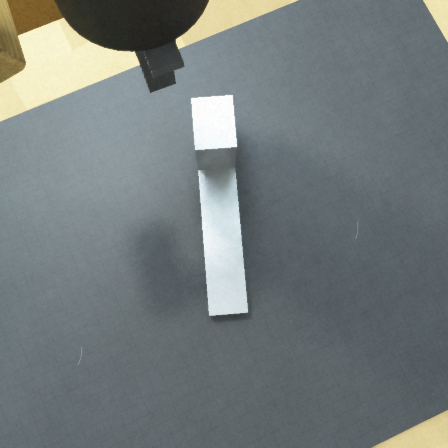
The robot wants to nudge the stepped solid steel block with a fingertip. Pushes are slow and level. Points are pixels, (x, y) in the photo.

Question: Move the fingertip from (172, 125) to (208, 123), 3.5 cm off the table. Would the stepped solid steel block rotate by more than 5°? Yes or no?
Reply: Yes
